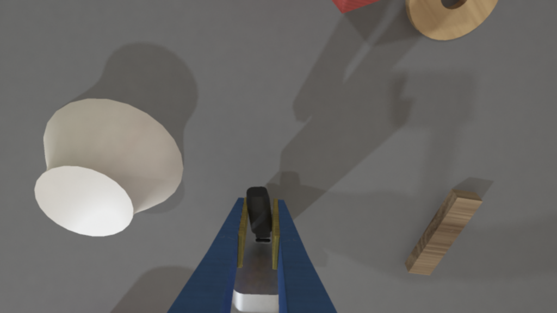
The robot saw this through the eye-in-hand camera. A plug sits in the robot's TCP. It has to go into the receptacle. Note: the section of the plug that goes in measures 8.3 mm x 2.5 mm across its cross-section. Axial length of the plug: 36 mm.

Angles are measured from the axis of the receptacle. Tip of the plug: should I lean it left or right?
Left.

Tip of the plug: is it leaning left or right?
Right.

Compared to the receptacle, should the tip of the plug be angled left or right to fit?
Left.

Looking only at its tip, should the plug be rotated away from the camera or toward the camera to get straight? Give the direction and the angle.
Toward the camera, 7°

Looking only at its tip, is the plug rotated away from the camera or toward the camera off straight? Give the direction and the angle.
Away from the camera, 7°
